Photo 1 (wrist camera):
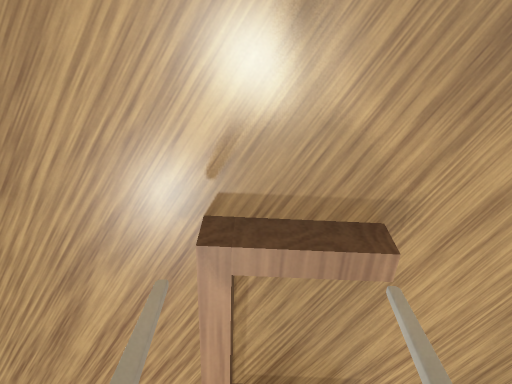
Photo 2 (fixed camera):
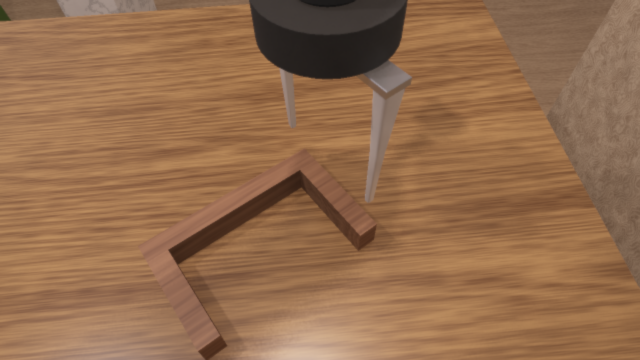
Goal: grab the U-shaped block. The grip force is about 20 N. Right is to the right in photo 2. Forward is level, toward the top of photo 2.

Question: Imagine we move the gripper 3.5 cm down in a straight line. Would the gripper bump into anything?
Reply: Yes
